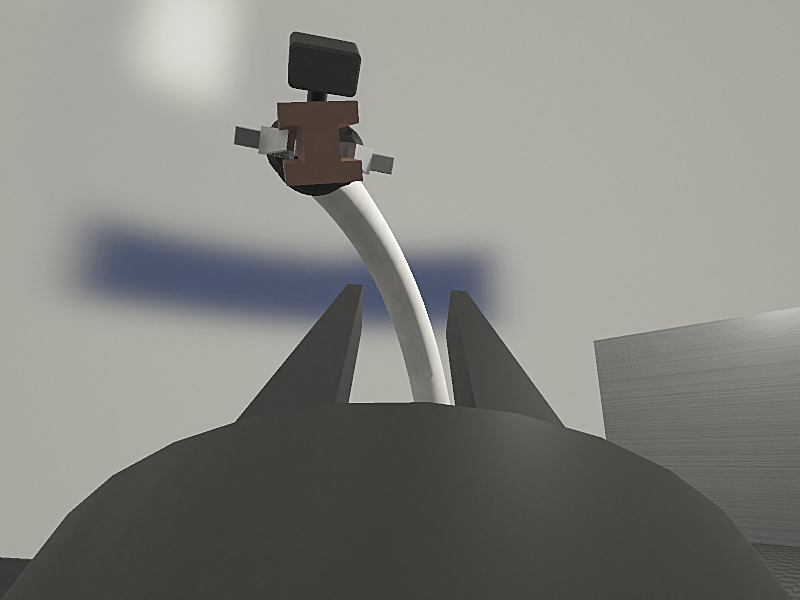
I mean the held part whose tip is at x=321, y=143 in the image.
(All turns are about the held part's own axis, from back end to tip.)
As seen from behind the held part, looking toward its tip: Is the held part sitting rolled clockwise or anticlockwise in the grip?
clockwise
